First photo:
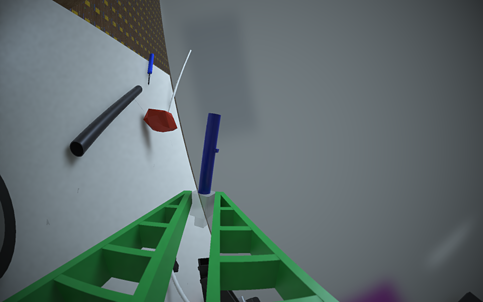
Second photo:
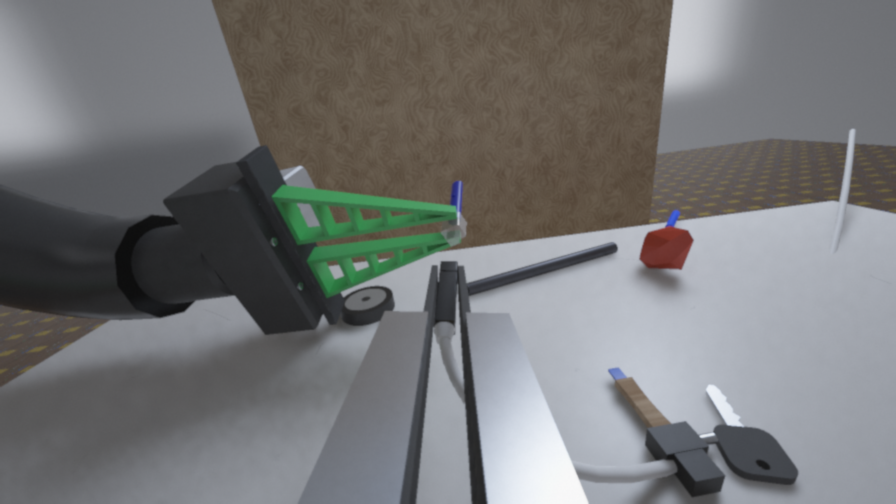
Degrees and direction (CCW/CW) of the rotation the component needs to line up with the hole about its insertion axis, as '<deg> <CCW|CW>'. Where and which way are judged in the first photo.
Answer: 30 CCW
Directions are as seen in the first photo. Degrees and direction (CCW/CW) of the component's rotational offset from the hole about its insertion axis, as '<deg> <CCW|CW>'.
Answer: 30 CW
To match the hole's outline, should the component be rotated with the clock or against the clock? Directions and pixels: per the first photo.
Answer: against
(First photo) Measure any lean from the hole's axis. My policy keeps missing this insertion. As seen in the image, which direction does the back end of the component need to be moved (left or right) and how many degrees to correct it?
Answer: Left, 9 degrees
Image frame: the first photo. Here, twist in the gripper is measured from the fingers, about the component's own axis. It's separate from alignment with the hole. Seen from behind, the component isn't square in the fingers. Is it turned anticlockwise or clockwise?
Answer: clockwise
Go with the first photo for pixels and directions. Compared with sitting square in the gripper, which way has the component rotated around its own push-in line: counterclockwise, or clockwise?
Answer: It has rotated clockwise, by 21 degrees.
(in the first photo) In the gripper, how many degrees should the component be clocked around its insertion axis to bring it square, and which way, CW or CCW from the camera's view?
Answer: 21° CCW
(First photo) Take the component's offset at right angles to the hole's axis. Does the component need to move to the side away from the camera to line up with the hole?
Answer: No
